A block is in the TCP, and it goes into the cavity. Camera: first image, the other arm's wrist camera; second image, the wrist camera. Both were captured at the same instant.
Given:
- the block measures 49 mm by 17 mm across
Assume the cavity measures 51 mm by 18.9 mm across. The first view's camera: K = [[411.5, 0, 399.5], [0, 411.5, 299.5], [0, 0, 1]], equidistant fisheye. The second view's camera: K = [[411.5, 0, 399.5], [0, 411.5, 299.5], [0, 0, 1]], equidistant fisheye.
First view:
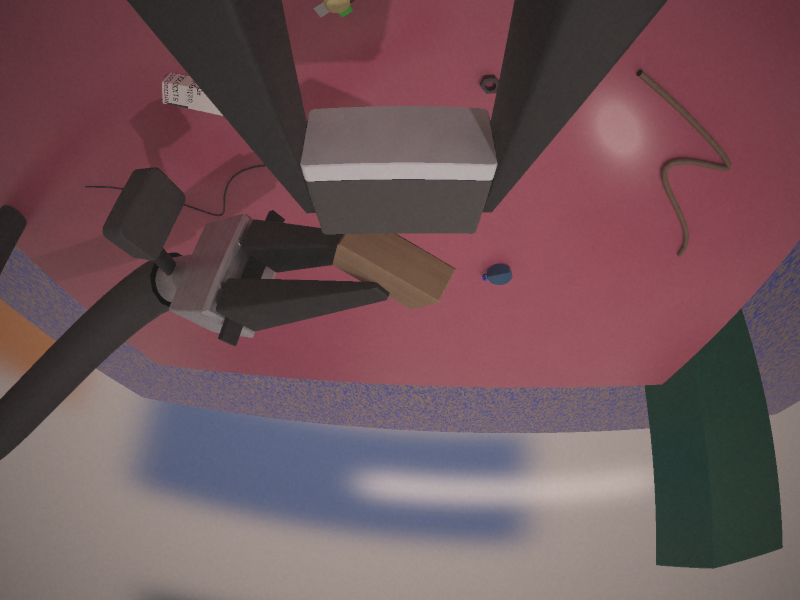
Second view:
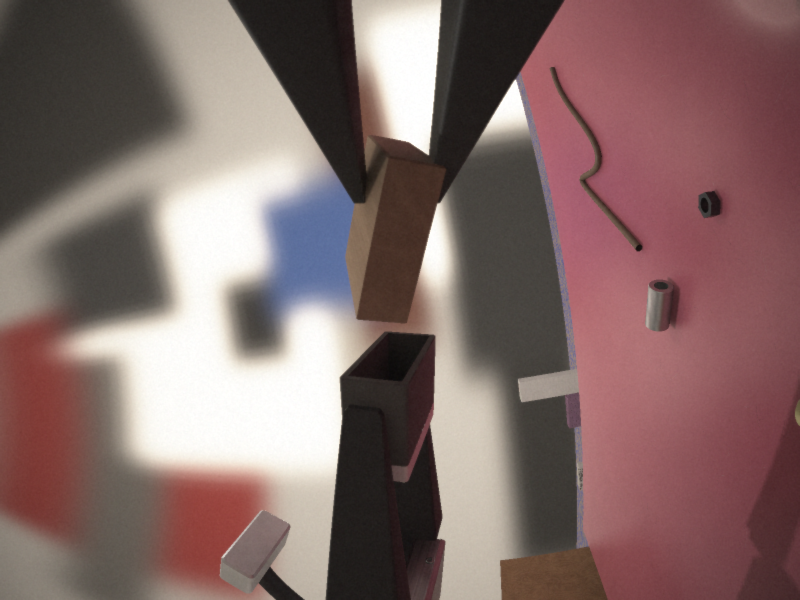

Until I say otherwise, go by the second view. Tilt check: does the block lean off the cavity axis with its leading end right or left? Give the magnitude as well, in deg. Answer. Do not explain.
Left, 11.6°
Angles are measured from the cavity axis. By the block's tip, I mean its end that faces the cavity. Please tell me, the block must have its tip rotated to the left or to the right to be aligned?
To the right.
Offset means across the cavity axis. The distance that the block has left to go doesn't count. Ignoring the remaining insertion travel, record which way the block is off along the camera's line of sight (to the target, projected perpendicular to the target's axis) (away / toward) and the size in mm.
Away, 2.1 mm
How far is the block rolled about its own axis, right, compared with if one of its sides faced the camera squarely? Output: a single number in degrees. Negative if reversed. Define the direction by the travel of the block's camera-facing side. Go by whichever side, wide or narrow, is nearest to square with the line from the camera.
12.8
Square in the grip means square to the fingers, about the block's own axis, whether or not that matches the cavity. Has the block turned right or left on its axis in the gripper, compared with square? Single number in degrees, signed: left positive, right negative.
-10.7
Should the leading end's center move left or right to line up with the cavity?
Right
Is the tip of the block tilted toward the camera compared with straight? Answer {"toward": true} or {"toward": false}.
{"toward": false}
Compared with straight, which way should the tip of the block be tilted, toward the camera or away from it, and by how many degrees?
Toward the camera, 16.0°
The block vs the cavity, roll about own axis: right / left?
Right
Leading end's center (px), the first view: (398, 256)
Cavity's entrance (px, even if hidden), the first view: (399, 205)
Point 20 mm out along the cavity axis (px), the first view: (399, 232)
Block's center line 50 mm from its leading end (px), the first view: (380, 273)
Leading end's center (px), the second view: (371, 287)
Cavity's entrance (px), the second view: (394, 353)
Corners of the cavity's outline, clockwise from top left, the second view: (388, 332), (429, 335), (402, 381), (347, 375)
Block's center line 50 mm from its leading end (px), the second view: (399, 156)
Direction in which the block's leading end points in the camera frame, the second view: [-0.21, 0.86, 0.46]
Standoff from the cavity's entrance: 25.8 mm
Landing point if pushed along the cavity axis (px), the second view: (373, 351)
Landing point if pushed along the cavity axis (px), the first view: (398, 225)
